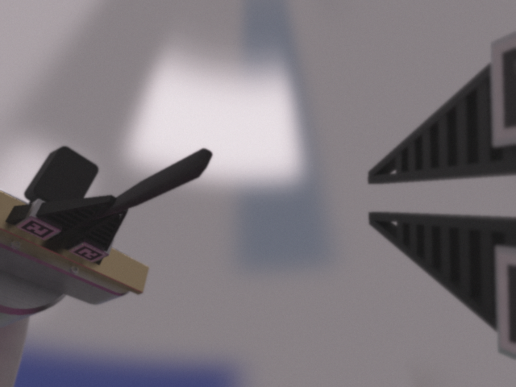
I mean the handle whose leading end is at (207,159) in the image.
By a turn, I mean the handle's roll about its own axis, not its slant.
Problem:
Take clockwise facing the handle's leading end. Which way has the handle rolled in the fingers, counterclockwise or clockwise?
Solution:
Clockwise
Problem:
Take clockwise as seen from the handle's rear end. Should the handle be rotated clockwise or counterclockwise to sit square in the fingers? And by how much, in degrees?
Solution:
6.4 degrees clockwise
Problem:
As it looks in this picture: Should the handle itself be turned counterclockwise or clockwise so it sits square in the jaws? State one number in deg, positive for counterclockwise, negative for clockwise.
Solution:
6.4
